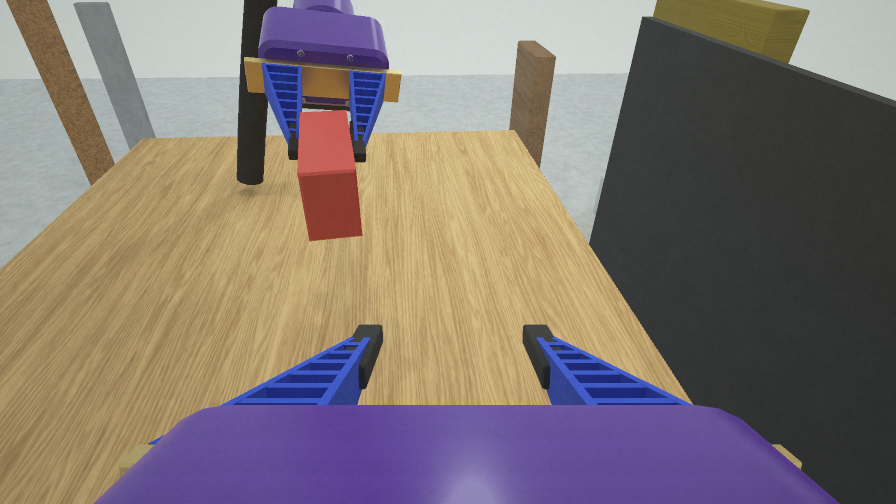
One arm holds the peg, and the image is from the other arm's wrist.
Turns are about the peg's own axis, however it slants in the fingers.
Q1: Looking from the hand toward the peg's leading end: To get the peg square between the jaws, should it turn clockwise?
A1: no
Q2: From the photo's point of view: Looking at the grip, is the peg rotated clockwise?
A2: no
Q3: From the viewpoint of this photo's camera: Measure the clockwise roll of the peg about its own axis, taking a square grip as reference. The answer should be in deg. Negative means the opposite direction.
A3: -7
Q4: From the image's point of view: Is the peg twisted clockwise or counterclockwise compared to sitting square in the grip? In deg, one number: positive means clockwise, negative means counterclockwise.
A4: -7
